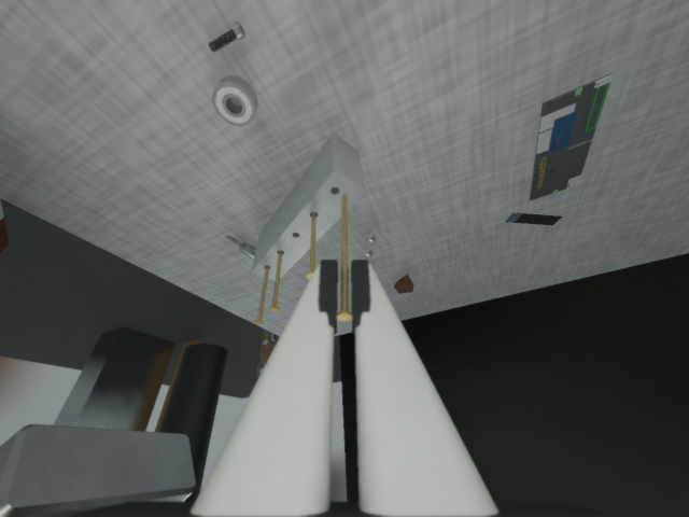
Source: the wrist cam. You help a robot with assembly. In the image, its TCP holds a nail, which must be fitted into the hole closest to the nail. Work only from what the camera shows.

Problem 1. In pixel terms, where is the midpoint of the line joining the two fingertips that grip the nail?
(344, 264)
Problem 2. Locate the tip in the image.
(344, 192)
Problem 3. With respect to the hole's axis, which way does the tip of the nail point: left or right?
Right
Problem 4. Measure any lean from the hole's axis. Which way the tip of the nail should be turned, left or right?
It should be turned to the left.
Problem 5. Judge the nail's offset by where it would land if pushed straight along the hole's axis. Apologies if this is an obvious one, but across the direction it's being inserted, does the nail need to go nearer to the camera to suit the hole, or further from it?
further
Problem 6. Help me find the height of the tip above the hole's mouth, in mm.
11
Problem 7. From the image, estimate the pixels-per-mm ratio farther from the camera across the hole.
1.4
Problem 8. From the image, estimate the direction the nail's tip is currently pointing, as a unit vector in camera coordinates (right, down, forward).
[0.00, -0.79, 0.61]
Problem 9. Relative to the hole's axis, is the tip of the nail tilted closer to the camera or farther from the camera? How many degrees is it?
0 degrees
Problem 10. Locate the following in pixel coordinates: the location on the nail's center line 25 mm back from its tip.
(344, 225)
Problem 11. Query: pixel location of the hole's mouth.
(335, 190)
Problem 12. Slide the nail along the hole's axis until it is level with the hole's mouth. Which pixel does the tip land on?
(343, 180)
